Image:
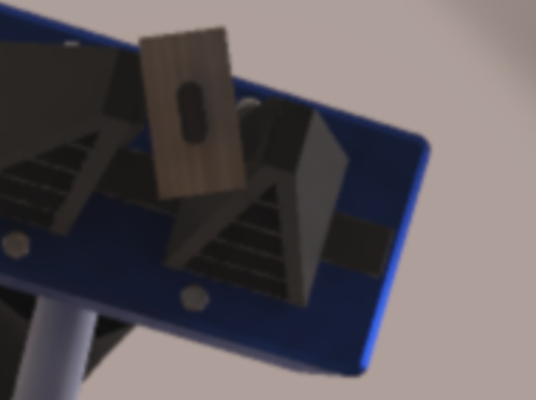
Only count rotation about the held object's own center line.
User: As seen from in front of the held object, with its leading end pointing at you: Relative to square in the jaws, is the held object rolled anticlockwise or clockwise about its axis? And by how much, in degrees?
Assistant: anticlockwise, 25 degrees
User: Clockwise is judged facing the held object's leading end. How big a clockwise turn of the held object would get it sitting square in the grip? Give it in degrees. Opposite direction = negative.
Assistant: 25
